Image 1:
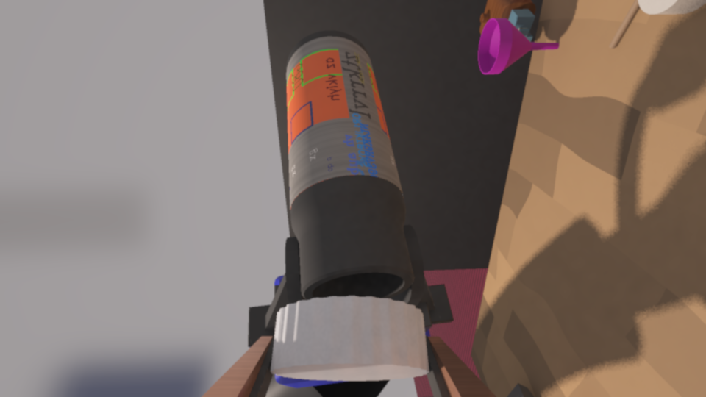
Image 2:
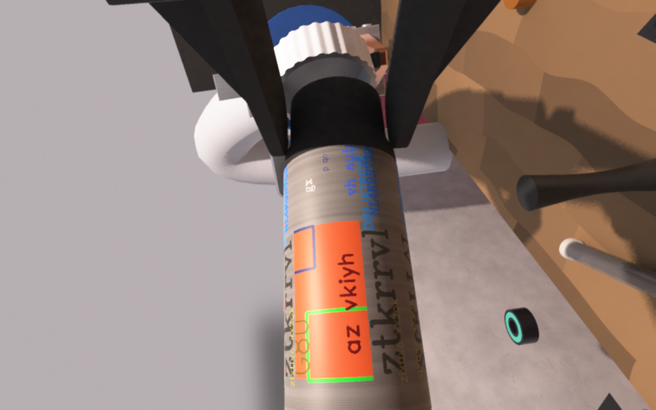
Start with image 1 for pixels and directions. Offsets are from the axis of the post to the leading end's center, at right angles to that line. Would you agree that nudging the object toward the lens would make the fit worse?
Yes
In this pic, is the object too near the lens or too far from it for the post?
Too near
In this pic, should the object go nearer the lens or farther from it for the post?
Farther
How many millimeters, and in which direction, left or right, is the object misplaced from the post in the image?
3.0 mm, left
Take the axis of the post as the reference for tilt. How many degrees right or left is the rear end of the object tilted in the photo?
7° left.
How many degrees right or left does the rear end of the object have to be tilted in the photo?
7° right.
